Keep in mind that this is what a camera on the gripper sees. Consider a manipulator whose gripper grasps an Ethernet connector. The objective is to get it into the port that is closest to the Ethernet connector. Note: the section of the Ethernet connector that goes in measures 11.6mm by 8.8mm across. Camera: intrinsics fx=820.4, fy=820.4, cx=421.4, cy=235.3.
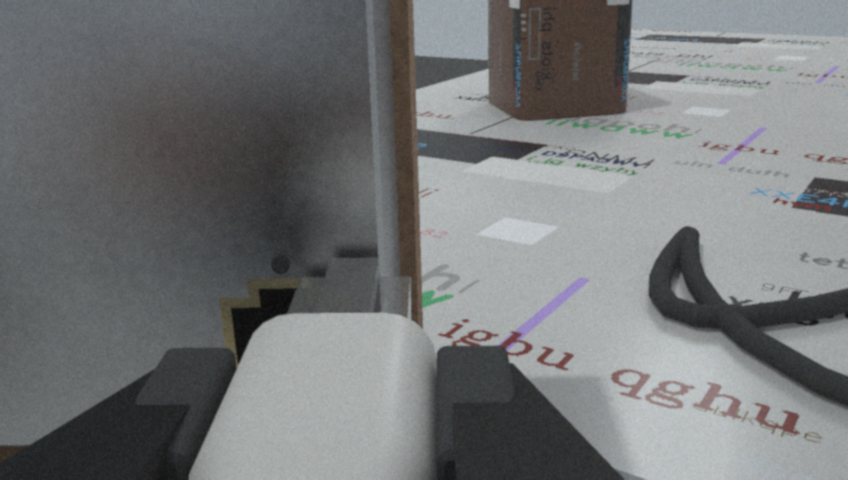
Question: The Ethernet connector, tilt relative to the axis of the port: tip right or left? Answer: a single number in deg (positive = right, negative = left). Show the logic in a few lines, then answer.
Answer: Tip at (357, 304)
30 mm back along its center line: (321, 476)
If it were straight, that would be at (321, 476)
The difference has a component of 0.0 px right
At about 13.6 px/mm, that's 0.0 / 13.6 = 0.0 mm
Its tail end leans asin(0.0 / 30) = 0° that way
Answer: 0
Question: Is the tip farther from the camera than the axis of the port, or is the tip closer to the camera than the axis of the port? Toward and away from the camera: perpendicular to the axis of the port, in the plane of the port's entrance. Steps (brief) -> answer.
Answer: Tip at (357, 304), port at (287, 334)
Gap along the axis ≈ 1.7 mm
Pushed straight in, it lands at (358, 297)
Its miss has a component of 54.7 px closer to the camera
Scale that way ≈ 8.12 px/mm
Offset = 54.7 / 8.12 = 6.7 mm
Answer: Closer
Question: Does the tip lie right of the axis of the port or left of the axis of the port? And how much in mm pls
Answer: Right, 6.4 mm
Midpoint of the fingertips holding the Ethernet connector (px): (338, 391)
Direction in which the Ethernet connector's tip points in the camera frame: [0.01, -0.34, 0.94]
